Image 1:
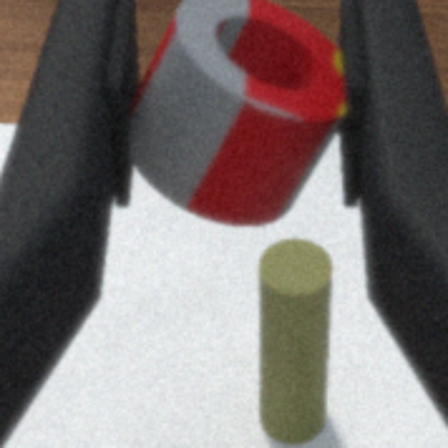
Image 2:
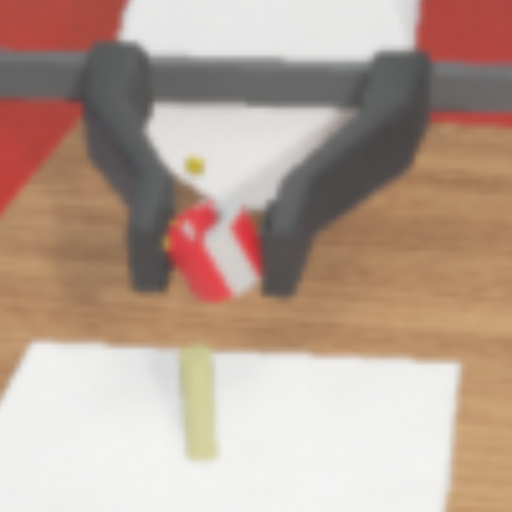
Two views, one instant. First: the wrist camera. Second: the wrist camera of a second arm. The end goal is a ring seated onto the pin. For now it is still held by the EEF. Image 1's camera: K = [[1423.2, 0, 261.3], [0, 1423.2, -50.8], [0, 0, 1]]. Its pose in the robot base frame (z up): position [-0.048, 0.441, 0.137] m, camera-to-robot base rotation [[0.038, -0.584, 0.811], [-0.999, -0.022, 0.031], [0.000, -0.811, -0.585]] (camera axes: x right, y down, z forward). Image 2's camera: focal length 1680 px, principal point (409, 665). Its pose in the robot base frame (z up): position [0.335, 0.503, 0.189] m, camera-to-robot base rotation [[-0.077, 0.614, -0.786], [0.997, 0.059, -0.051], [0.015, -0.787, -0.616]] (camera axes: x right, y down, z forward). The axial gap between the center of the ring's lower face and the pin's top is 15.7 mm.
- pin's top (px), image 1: (295, 266)
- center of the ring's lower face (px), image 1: (208, 159)
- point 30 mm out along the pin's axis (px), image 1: (300, 17)
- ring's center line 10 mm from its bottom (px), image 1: (256, 72)
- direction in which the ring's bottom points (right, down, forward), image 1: [-0.42, 0.79, 0.44]
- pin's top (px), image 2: (195, 354)
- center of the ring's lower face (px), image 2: (232, 276)
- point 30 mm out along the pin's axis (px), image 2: (184, 207)
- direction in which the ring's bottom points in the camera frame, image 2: [0.41, 0.66, 0.63]
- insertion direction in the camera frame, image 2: [-0.02, 0.79, 0.62]
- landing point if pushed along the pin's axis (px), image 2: (236, 351)
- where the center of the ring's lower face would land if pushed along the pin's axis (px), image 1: (212, 281)
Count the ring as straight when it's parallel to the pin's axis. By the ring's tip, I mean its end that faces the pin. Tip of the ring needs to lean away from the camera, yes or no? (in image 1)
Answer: Yes
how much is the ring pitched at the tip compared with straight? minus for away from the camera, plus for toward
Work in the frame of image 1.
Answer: +6°
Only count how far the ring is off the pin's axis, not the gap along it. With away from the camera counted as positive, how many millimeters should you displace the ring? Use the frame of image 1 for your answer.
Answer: 2 mm
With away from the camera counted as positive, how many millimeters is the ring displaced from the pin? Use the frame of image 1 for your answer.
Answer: -2 mm
